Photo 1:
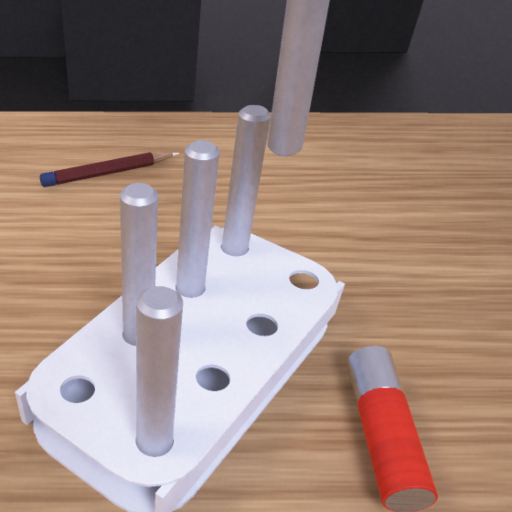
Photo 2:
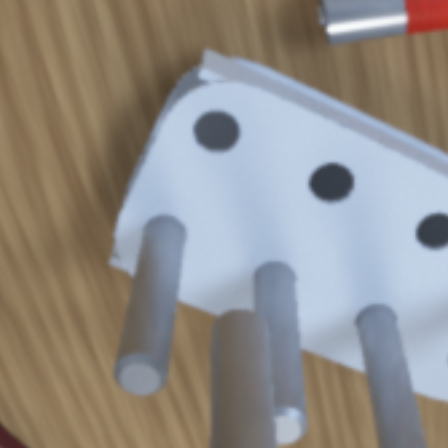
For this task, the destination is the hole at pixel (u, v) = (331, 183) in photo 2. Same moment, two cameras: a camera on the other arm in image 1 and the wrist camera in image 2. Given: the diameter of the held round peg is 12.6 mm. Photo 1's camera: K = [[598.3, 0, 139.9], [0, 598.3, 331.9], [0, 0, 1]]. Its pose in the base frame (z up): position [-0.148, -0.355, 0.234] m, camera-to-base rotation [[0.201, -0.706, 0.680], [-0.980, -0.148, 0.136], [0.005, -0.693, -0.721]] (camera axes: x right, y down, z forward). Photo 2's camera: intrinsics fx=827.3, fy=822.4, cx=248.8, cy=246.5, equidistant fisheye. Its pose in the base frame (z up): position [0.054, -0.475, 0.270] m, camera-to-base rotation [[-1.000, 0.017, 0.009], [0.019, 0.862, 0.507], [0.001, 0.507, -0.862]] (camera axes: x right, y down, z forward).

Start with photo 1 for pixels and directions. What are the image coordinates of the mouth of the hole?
(262, 324)
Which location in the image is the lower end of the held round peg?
(284, 149)
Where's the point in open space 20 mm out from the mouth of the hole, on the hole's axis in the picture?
(269, 288)
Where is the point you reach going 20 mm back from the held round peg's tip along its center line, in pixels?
(292, 96)
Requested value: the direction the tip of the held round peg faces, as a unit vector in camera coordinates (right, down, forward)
[0.03, 0.68, 0.73]
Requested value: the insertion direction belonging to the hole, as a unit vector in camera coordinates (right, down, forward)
[0.00, 0.69, 0.72]
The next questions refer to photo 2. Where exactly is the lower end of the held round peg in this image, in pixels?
(239, 327)
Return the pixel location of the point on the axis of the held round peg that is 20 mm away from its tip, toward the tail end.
(241, 387)
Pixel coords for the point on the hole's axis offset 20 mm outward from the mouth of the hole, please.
(338, 216)
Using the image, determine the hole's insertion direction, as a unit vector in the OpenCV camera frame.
[0.00, -0.51, 0.86]
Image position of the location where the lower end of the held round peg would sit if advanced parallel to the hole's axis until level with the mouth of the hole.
(242, 195)
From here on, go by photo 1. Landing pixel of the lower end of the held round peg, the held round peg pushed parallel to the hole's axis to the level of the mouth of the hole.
(258, 283)
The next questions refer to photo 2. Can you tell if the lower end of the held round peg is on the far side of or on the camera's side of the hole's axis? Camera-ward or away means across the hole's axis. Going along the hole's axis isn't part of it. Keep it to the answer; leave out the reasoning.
Far side
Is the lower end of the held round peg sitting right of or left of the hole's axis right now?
Left
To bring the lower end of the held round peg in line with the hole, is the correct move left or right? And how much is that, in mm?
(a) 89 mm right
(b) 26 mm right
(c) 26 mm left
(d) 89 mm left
b
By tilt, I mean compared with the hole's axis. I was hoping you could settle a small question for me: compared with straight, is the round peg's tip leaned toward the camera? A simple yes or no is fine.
Yes
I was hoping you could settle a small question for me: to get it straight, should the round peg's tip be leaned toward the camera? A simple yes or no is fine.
No
